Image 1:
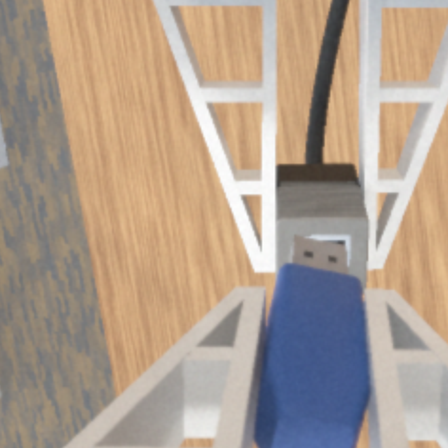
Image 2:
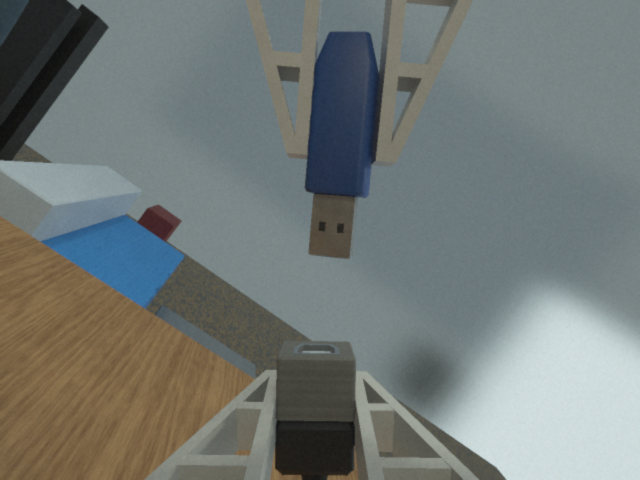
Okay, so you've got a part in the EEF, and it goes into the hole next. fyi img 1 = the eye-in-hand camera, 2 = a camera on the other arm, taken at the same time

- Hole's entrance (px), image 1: (322, 258)
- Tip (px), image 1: (315, 261)
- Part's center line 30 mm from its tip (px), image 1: (312, 381)
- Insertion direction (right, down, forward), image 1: [-0.09, -0.29, 0.95]
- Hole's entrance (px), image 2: (316, 348)
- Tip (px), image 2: (331, 255)
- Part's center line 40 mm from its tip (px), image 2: (350, 48)
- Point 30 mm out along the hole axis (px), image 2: (318, 216)
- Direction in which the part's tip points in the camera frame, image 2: [-0.09, 0.99, 0.07]
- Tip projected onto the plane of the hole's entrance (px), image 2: (330, 364)
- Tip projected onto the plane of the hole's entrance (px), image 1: (308, 196)

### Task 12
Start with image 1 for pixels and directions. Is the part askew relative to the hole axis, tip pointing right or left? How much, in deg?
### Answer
Right, 3 degrees

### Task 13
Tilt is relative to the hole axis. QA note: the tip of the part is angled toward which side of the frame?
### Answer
Right

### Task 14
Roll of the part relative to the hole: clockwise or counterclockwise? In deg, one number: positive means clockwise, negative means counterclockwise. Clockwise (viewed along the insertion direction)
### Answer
12

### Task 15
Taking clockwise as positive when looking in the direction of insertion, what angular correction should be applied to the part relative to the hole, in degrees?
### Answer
-12°

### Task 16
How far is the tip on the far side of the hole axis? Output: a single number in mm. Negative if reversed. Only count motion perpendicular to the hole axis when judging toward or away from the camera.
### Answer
-13

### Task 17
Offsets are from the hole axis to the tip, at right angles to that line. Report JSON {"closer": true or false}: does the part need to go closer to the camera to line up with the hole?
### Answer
{"closer": false}

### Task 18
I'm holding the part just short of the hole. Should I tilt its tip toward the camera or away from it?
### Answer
Toward the camera.

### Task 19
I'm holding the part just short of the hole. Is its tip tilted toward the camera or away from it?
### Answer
Away from the camera.

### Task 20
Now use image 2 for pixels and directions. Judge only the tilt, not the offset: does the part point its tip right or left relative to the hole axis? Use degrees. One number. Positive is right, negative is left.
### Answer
-4

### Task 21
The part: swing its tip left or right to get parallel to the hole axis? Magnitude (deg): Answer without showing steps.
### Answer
Right, 4 degrees
